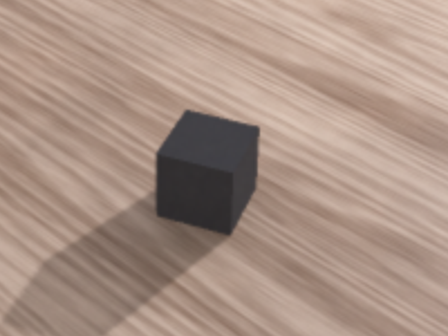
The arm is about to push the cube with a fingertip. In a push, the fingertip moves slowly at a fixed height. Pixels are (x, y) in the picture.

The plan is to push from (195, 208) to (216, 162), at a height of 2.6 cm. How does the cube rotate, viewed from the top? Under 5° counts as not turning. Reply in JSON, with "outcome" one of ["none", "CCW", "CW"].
{"outcome": "CCW"}
